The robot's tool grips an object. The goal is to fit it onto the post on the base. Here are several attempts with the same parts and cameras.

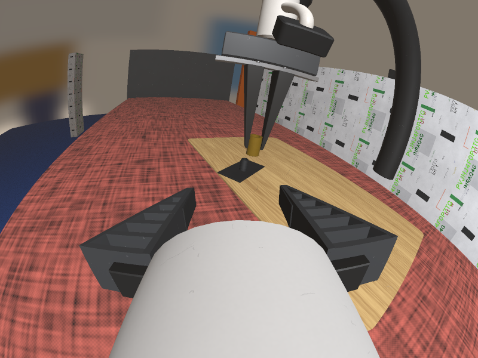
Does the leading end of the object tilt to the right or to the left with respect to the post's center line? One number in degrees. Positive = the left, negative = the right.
0
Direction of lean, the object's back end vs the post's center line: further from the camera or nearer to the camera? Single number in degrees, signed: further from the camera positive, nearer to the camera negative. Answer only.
0
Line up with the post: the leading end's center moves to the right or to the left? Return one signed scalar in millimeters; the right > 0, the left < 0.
-9.0

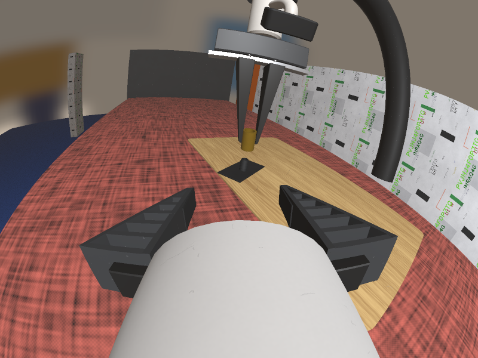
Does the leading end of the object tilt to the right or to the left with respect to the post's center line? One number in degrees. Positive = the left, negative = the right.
-2
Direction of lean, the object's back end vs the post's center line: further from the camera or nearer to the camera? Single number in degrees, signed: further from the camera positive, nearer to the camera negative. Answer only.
-7
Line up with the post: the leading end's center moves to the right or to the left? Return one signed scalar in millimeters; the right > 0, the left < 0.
-0.3

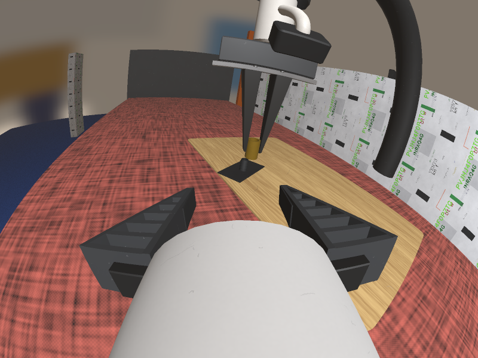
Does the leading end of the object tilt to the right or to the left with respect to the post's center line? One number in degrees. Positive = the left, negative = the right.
0
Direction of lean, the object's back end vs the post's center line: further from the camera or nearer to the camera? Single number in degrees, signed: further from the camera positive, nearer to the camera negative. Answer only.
-2
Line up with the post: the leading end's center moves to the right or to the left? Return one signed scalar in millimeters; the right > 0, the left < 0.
-7.8

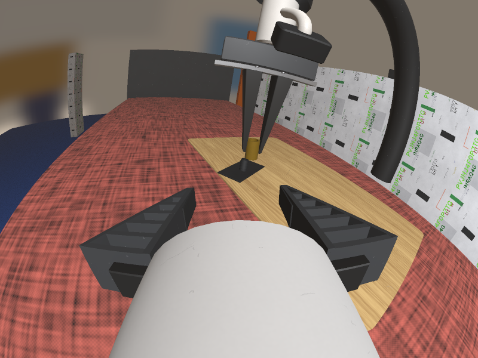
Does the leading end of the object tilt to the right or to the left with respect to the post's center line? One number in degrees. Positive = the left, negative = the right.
-3
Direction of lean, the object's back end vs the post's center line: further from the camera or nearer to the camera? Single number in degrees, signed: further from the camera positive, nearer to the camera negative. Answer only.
-1
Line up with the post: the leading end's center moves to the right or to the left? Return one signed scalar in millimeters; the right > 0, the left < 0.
-8.2

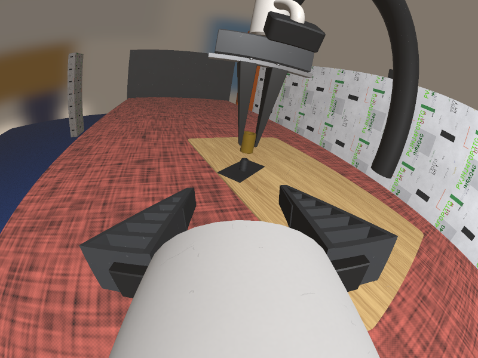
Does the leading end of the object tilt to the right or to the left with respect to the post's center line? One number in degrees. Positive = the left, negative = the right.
0
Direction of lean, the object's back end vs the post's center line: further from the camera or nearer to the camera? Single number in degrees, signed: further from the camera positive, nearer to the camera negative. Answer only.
0
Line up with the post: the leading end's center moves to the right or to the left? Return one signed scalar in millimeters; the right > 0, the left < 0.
0.0

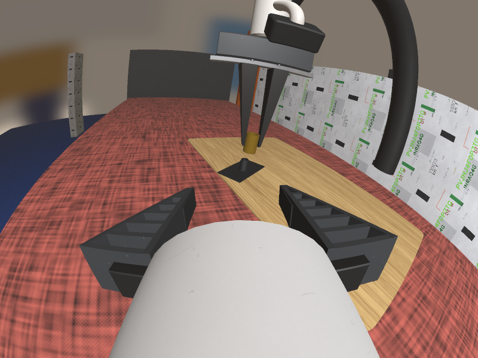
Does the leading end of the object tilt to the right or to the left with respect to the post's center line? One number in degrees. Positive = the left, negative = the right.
+2
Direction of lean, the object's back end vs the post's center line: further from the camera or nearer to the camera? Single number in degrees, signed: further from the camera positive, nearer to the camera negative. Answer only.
0
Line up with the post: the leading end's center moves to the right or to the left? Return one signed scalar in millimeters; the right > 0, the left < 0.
-3.8

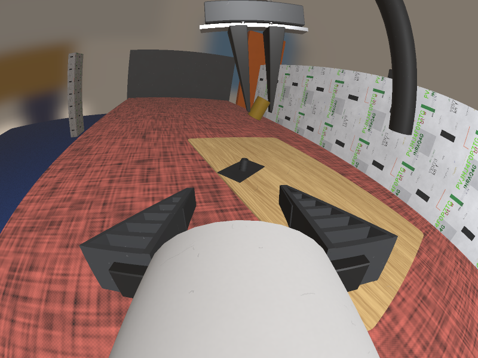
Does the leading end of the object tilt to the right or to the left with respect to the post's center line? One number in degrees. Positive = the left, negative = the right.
+18
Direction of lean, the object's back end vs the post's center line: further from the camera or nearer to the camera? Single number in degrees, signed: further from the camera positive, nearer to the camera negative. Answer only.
0
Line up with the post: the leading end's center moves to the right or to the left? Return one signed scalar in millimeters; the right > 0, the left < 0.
-1.8
